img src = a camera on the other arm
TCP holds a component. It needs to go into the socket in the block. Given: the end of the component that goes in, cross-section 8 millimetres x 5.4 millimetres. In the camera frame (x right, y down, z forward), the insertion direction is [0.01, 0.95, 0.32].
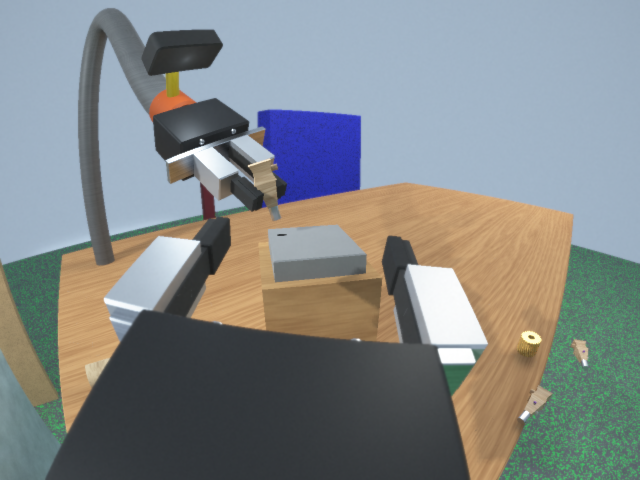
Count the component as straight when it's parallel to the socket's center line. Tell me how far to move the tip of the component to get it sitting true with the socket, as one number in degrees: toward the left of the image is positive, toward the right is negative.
14°
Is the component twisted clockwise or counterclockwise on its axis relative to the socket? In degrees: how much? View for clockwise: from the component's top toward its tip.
Can't tell exactly from this view: somewhere between 28 deg clockwise and 19 deg counterclockwise. A closer look or another angle would help.
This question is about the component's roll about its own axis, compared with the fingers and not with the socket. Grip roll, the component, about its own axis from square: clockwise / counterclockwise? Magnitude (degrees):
Can't tell exactly from this view: somewhere between 62 deg clockwise and 14 deg clockwise. I'd look again from closer, or from another side.
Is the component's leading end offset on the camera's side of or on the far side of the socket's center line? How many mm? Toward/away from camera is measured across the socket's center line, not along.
Hard to tell from this view: probably between 10.0 mm to the camera's side and 2.0 mm to the far side. I'd look again from closer, or from another side.
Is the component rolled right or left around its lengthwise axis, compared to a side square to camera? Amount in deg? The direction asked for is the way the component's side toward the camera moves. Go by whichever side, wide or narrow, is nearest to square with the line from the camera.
Hard to tell from this view: somewhere between 11 deg left and 37 deg right. I'd look again from closer, or from another side.
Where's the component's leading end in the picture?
x=276, y=219
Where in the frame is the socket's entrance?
x=281, y=234
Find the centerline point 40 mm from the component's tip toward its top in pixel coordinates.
x=262, y=172
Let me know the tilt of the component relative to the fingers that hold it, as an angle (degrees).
53 deg
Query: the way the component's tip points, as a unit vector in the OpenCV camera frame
[0.24, 0.89, 0.40]
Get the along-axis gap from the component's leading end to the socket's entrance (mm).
13.6 mm
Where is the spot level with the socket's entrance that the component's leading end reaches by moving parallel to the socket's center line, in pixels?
x=277, y=235
